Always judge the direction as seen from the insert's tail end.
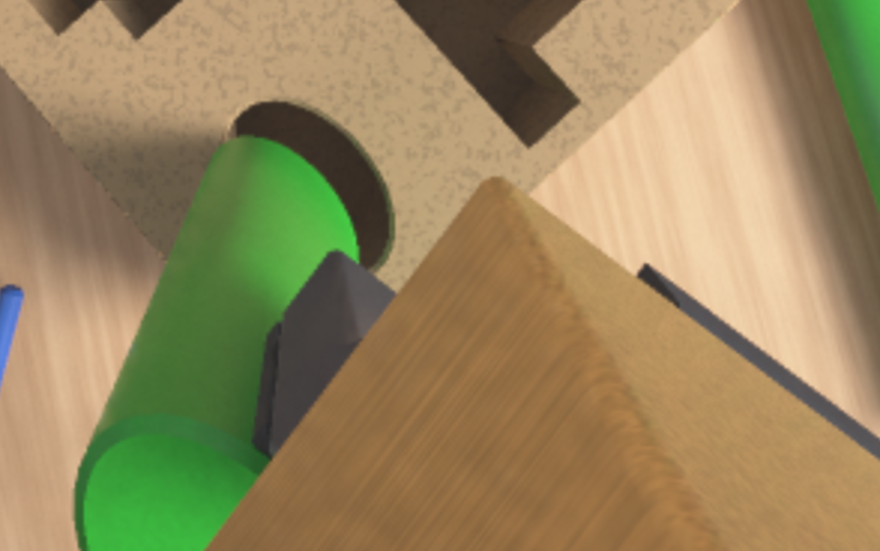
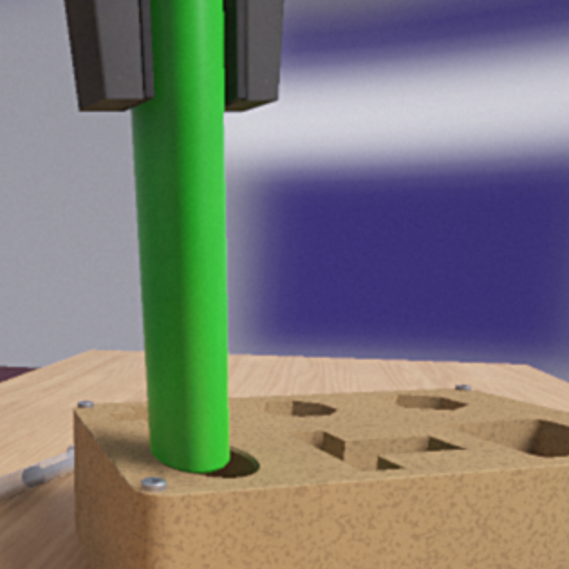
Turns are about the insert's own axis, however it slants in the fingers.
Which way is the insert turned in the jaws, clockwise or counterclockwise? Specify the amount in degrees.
Clockwise, 13°
